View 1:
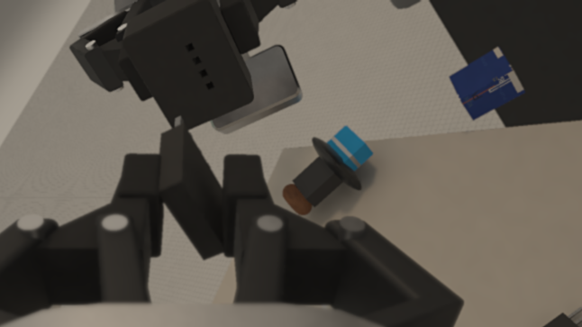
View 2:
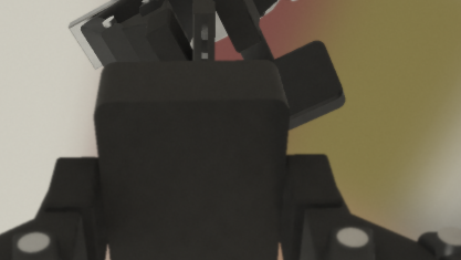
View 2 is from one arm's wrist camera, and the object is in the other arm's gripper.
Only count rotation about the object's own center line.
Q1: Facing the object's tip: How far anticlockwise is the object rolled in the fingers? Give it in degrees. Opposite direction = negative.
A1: -28.0
